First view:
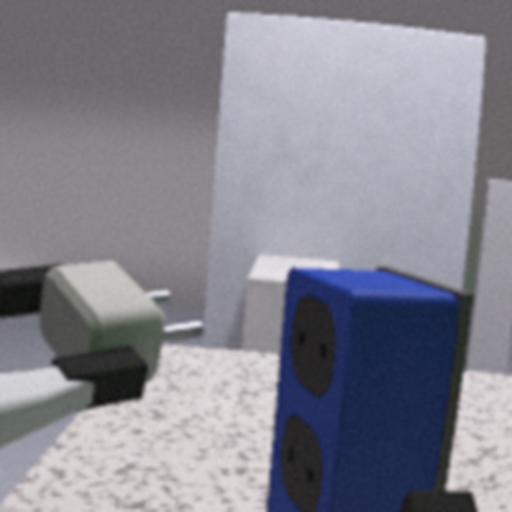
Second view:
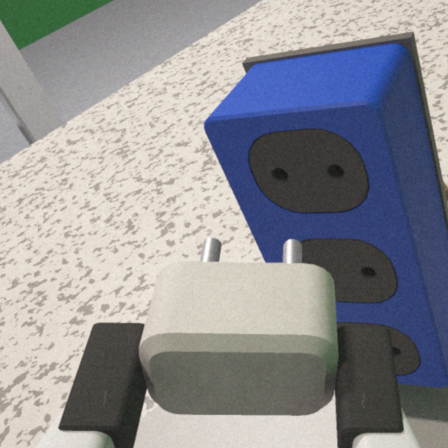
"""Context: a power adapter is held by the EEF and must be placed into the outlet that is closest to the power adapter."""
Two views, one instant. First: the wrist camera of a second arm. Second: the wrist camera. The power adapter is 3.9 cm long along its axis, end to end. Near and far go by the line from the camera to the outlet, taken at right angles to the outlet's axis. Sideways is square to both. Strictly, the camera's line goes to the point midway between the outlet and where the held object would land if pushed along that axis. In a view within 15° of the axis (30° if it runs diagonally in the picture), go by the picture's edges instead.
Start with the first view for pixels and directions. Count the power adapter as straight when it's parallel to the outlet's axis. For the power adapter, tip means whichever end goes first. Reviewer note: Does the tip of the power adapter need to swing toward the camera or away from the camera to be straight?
The tip needs to swing 18.6° toward the camera.

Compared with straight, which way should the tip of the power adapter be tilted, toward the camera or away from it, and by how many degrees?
Toward the camera, 18.6°

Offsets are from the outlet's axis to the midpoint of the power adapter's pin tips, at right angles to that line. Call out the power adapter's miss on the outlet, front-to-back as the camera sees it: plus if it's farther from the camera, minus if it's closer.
-7.8 mm

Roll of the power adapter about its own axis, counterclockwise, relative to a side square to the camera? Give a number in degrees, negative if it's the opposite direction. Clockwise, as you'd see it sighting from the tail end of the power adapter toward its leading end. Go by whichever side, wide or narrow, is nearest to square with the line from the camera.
-34.0

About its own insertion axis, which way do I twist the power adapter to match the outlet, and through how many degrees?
Counterclockwise, through 19.9 degrees.

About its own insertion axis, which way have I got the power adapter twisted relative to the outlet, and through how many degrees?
Clockwise, through 19.9 degrees.

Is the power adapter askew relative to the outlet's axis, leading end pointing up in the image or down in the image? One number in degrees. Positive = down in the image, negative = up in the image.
-7.9

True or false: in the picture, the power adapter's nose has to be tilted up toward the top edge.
False

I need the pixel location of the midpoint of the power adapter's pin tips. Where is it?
(184, 312)

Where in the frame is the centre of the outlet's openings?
(311, 344)

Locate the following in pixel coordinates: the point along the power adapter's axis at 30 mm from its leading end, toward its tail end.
(93, 325)

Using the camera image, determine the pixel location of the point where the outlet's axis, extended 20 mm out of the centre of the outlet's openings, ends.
(253, 344)

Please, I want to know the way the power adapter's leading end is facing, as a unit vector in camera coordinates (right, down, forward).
[0.80, -0.15, 0.59]

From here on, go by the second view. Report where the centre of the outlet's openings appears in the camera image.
(307, 173)

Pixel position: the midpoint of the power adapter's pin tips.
(252, 243)

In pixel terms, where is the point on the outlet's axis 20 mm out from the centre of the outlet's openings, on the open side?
(283, 215)

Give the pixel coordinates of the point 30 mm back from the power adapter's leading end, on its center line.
(243, 345)

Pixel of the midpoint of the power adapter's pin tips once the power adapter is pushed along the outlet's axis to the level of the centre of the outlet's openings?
(313, 142)

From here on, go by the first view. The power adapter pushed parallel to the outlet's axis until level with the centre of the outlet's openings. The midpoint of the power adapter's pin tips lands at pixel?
(321, 315)

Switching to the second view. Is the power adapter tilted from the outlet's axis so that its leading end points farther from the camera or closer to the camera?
Farther

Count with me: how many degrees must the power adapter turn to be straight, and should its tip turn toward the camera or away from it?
10.6 degrees, toward the camera.
